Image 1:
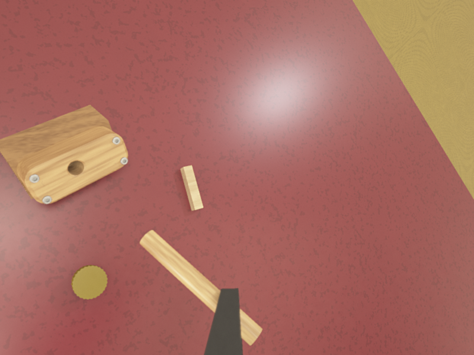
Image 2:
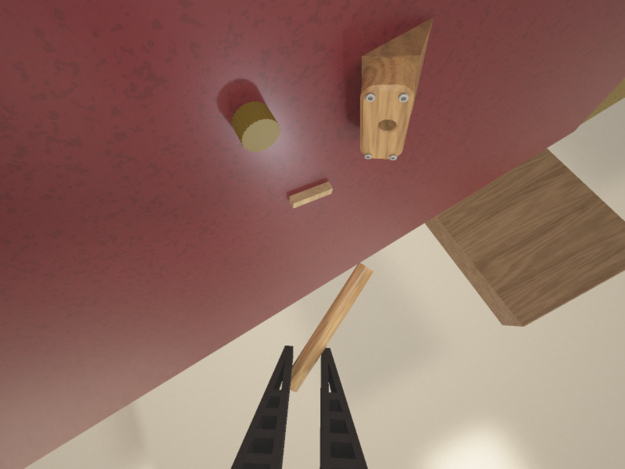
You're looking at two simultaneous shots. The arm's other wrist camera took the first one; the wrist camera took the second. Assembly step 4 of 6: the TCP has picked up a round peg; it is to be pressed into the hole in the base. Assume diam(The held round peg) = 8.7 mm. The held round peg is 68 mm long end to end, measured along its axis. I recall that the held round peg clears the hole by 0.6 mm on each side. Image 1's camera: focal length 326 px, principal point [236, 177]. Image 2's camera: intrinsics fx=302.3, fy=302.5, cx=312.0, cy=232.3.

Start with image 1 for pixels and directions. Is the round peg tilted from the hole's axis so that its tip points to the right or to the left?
left
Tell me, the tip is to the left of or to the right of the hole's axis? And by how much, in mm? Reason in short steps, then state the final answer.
Tip at [146, 237], hole at [76, 168]
Gap along the axis ≈ 83.6 mm
Pushed straight in, it lands at [78, 173]
Its miss has a component of 0.7 px to the right
Scale that way ≈ 1.68 px/mm
Offset = 0.7 / 1.68 = 0.4 mm
So: right, 0.4 mm
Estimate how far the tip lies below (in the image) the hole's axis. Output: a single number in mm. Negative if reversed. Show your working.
Tip at [146, 237], hole at [76, 168]
Gap along the axis ≈ 83.6 mm
Pushed straight in, it lands at [78, 173]
Its miss has a component of 5.9 px toward the bottom of the picture
Scale that way ≈ 1.42 px/mm
Offset = 5.9 / 1.42 = 4.2 mm
So: +4.2
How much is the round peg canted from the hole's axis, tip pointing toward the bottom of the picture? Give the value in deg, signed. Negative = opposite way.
-25
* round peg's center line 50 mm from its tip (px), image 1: [225, 308]
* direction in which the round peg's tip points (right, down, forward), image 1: [-0.77, -0.61, 0.20]
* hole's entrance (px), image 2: [387, 126]
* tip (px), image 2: [366, 267]
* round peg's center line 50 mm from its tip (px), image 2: [310, 353]
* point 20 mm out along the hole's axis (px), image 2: [384, 156]
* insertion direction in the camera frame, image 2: [0.15, -0.94, 0.31]
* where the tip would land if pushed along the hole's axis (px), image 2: [379, 126]
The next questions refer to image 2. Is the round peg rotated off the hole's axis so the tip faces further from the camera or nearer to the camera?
nearer
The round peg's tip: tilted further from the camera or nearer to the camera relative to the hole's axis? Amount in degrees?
nearer, 10°
